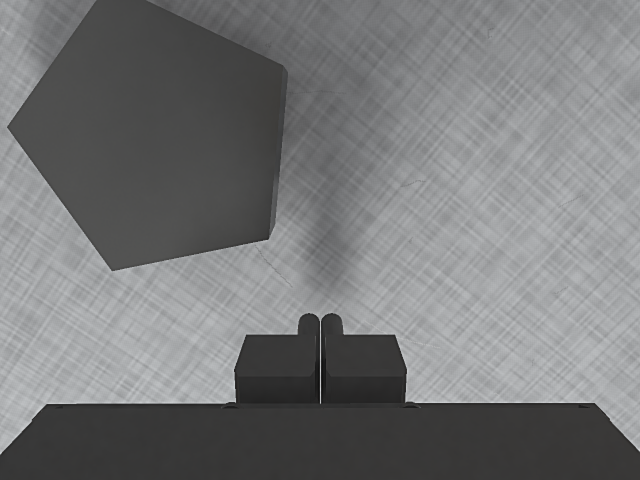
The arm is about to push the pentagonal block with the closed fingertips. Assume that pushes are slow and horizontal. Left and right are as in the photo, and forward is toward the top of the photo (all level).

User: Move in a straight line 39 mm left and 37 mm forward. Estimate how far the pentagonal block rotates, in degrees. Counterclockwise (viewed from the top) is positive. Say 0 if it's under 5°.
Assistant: -12

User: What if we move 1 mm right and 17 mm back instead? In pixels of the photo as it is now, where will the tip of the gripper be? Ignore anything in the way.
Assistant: [323, 395]
